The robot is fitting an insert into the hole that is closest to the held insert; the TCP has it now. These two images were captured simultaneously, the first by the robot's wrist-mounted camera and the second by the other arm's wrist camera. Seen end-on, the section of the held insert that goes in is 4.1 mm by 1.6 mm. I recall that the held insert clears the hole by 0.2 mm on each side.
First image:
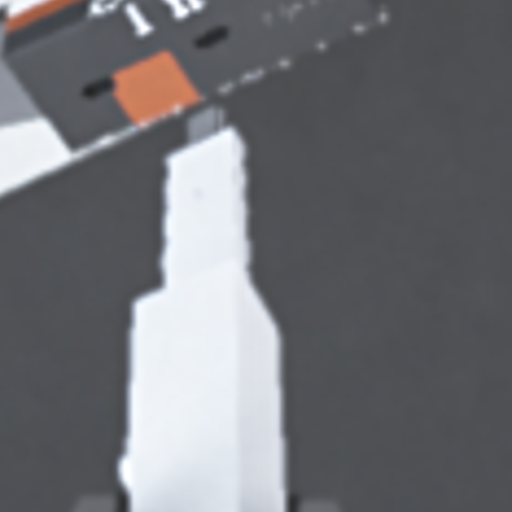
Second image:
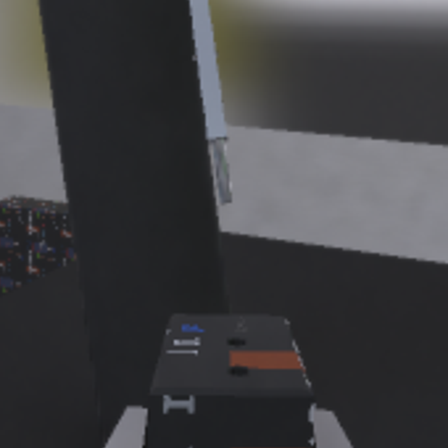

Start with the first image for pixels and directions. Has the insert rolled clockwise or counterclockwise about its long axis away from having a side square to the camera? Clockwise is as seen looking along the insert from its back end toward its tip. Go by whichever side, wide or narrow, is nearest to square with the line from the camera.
Counterclockwise
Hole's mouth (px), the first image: (212, 38)
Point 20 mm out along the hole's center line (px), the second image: (239, 178)
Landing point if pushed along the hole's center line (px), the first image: (206, 28)
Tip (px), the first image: (205, 117)
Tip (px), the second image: (226, 203)
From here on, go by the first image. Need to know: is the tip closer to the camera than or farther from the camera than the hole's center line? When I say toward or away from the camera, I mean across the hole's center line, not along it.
Closer
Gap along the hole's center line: 16.9 mm
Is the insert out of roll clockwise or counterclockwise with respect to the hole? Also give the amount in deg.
Unclear from this view: somewhere between 24° clockwise and 6° counterclockwise. A closer look or another angle would help.
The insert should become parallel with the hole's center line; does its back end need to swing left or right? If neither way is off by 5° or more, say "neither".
neither
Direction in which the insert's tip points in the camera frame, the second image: [0.14, 0.97, -0.22]
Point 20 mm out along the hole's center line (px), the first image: (212, 145)
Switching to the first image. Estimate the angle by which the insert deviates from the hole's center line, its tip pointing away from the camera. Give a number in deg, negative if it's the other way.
10
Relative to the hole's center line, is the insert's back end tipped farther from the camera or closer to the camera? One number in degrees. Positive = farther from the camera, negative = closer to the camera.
-10
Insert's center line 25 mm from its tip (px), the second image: (200, 11)
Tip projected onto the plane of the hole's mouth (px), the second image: (223, 341)
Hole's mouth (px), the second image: (236, 341)
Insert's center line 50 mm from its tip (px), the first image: (206, 402)
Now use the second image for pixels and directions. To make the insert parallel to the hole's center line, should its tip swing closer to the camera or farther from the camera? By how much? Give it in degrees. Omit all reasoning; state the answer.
Farther, 5°
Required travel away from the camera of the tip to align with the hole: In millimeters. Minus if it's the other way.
0.0
